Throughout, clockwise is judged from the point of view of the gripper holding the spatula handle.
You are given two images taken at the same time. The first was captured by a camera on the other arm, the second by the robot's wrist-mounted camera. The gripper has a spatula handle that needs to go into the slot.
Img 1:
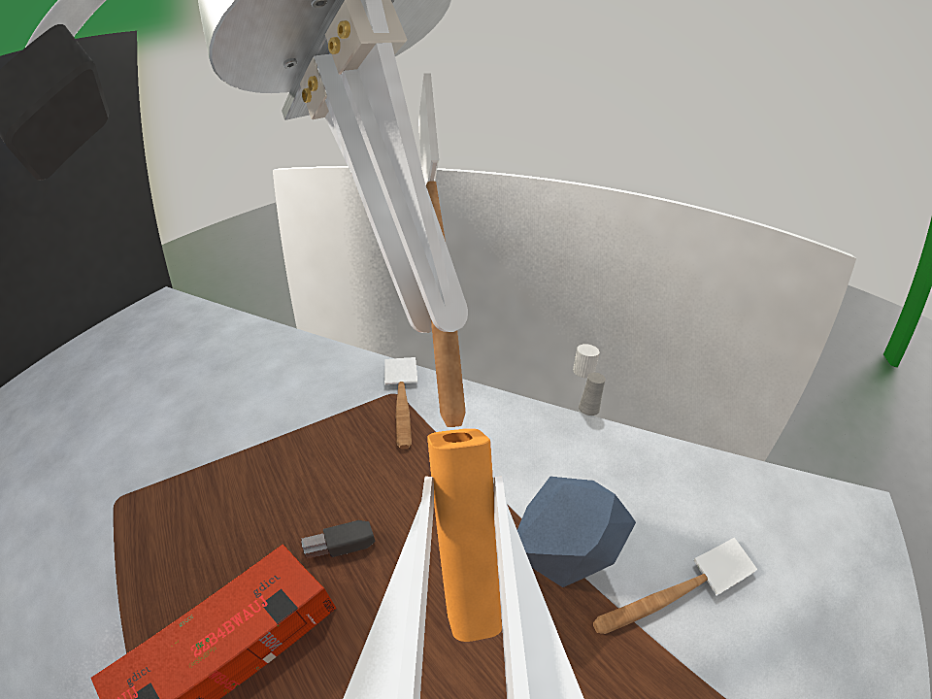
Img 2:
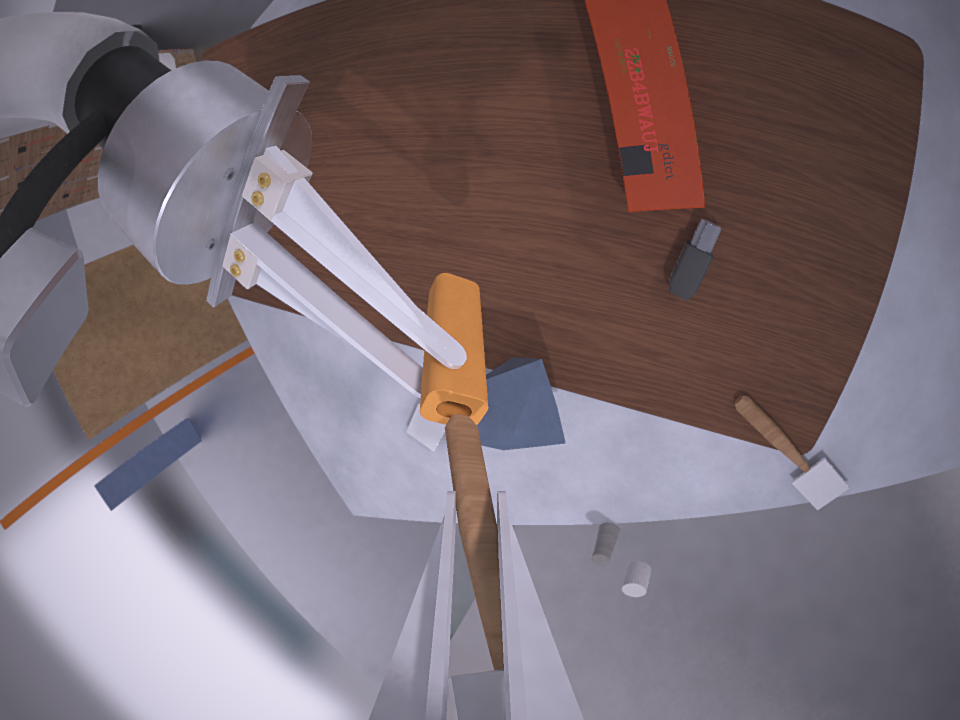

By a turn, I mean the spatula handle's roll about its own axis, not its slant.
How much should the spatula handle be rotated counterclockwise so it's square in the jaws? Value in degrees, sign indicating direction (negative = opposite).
25
